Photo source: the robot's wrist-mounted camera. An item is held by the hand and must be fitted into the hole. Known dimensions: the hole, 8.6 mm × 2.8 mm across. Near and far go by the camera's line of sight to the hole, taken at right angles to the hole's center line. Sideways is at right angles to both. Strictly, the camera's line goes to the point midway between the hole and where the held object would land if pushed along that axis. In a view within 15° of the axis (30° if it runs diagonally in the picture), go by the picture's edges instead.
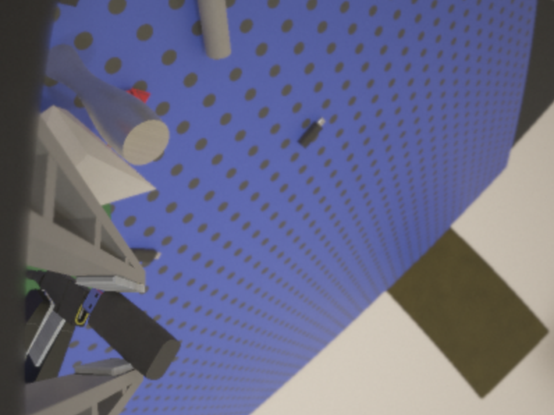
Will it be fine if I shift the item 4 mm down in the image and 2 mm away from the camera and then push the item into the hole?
Not yet. Tilt the item's tail end 5° up in the image and 4° toward the camera, pivoting on its tip. Turn it 3° counterclockwise, as seen from its tail end. Then make that move, and push it straight in.

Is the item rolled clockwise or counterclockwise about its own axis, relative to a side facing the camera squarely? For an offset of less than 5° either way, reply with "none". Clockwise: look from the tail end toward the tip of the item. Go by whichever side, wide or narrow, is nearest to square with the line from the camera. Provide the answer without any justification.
counterclockwise

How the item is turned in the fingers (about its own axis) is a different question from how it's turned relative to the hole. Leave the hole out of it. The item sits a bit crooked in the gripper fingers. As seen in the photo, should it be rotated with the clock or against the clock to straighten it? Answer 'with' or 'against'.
against

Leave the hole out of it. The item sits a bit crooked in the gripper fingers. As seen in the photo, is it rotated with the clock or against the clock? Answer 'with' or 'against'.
with
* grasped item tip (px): (90, 296)
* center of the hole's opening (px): (84, 309)
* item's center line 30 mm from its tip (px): (154, 352)
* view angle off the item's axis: 45°
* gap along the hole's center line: 1 mm
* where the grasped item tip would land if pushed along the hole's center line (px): (87, 294)
